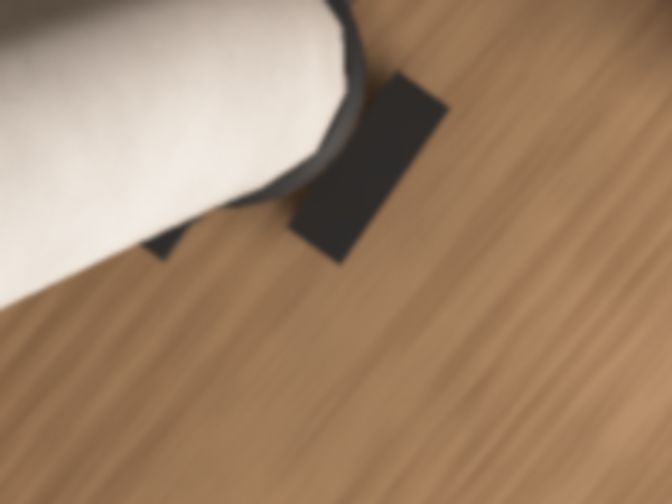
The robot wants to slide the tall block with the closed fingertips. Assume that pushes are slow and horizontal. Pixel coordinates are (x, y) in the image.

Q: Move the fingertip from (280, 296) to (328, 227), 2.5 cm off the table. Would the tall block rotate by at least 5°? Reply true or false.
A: false
